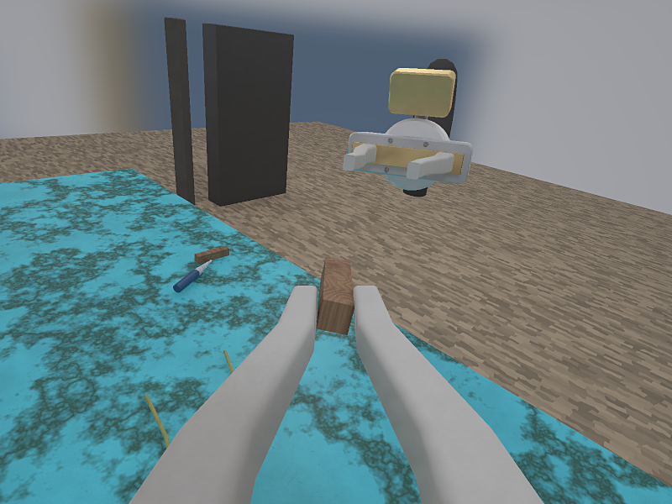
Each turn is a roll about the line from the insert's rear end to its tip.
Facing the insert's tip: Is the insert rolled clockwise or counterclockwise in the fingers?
counterclockwise
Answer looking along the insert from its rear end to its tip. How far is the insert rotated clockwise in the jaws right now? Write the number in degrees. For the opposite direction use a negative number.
13
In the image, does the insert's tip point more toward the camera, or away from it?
away
